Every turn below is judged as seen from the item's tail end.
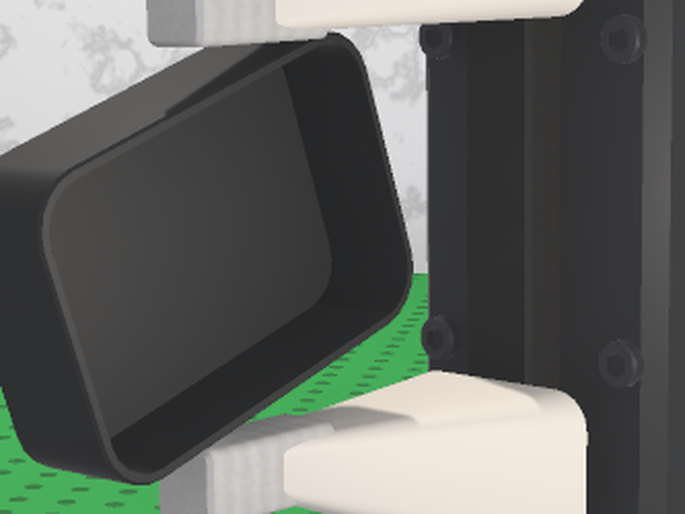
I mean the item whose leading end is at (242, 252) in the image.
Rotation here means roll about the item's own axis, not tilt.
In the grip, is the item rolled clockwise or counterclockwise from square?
Clockwise
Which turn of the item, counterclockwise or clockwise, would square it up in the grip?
Counterclockwise
